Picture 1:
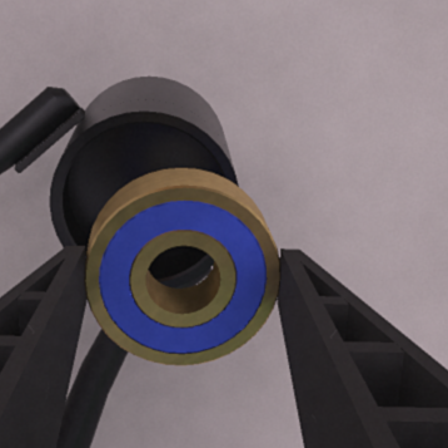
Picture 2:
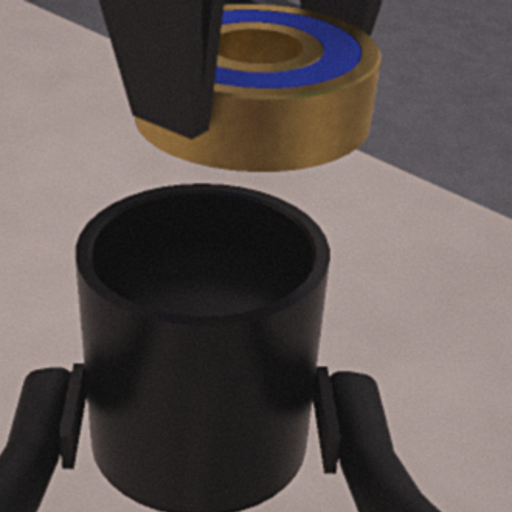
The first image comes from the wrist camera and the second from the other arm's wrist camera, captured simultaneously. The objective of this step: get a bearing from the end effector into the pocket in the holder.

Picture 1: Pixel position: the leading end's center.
(180, 256)
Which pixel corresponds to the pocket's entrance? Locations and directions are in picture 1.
(144, 205)
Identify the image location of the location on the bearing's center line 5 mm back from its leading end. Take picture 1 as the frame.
(181, 269)
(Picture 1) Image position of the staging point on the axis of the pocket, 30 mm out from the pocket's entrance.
(138, 276)
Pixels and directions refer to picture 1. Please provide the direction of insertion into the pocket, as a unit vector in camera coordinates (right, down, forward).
[0.01, -0.34, 0.94]
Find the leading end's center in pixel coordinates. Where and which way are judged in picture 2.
(251, 117)
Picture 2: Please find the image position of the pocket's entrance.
(201, 247)
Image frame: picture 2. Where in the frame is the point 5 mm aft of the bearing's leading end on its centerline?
(254, 77)
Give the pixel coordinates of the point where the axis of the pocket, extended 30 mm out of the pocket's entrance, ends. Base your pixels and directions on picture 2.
(206, 19)
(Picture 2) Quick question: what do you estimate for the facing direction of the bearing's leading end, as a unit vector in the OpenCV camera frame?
[-0.01, 0.75, 0.66]
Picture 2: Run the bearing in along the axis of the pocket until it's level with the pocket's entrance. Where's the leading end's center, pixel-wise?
(245, 235)
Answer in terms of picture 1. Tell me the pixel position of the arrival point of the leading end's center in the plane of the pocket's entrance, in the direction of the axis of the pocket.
(178, 219)
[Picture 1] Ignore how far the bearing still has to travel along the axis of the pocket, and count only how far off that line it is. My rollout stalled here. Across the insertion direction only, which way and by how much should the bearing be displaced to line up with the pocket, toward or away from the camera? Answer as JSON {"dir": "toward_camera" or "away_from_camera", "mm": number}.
{"dir": "toward_camera", "mm": 2.4}
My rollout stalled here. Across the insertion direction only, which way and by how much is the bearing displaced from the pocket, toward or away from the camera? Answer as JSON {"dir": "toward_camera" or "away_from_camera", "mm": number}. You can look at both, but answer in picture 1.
{"dir": "away_from_camera", "mm": 2.4}
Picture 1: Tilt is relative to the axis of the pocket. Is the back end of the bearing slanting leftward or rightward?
It slants rightward.
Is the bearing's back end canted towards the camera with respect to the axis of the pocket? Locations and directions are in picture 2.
No
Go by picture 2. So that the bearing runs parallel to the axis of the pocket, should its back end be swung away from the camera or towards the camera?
Towards
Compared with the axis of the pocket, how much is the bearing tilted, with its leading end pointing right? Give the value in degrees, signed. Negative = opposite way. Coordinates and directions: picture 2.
-1
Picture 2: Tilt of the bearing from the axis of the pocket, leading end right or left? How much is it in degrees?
1° left
